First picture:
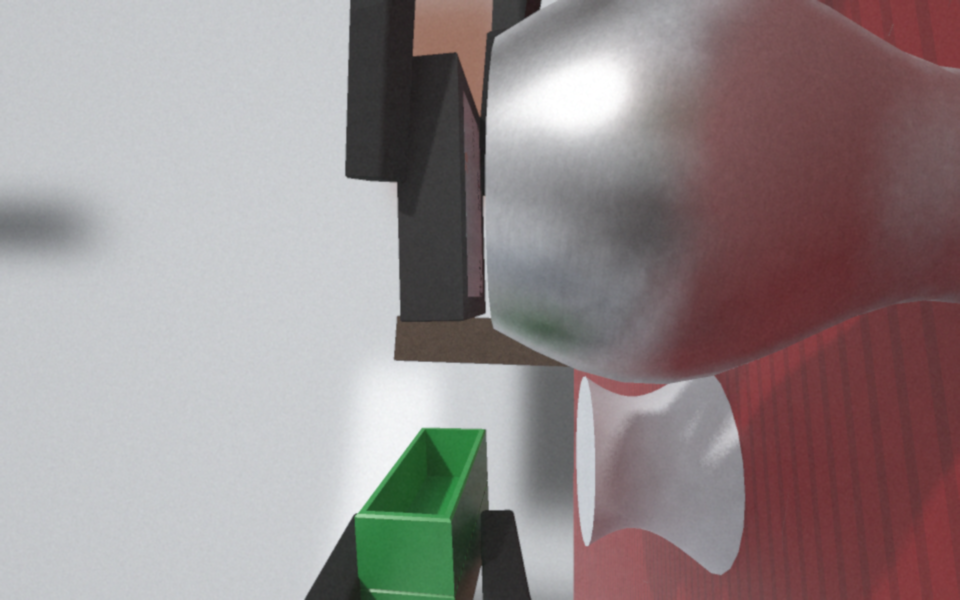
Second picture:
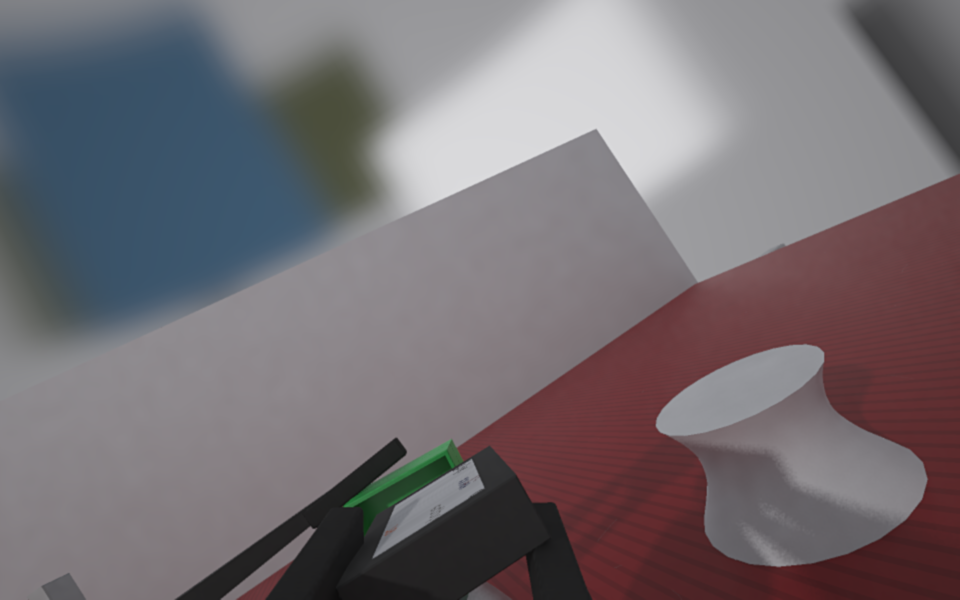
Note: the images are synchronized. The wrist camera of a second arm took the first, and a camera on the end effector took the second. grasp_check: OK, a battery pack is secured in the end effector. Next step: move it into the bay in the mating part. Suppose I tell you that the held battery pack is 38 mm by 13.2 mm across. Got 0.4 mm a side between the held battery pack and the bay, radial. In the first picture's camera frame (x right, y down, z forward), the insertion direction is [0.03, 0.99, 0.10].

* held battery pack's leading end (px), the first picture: (449, 317)
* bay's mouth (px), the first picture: (432, 463)
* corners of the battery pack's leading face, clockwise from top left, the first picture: (400, 322), (439, 315), (486, 314), (463, 321)
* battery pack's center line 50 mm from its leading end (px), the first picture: (444, 112)
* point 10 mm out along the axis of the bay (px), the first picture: (430, 417)
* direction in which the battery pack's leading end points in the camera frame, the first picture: [0.02, 1.00, 0.00]
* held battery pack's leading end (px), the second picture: (445, 499)
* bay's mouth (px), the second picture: (405, 500)
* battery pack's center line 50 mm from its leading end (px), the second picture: (446, 555)
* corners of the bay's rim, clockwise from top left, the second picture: (347, 509), (445, 455), (463, 491), (365, 547)
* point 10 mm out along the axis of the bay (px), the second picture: (400, 508)
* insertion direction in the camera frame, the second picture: [0.01, 0.15, 0.99]
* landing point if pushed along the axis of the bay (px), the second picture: (451, 477)
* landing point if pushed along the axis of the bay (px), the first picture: (454, 432)
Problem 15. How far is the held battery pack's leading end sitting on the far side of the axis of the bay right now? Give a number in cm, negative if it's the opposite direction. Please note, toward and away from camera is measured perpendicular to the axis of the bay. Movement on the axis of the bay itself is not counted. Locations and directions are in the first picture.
1.7
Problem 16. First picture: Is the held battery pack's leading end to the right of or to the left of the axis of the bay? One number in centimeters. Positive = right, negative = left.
0.5
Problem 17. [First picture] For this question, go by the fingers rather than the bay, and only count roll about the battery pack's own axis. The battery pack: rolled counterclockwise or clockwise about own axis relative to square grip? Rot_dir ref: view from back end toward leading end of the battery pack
counterclockwise
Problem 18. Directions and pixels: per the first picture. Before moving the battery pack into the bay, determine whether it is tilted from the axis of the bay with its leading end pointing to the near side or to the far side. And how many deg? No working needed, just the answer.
near side, 5.3°
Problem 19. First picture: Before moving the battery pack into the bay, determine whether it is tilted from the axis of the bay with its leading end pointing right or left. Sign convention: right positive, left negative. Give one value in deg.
-1.1
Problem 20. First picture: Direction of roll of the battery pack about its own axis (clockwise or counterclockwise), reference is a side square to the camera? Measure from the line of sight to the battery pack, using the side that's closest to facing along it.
clockwise
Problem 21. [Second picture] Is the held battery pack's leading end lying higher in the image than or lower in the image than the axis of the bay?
higher
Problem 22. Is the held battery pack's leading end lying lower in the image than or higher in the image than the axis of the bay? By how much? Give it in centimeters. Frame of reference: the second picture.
higher, 0.8 cm
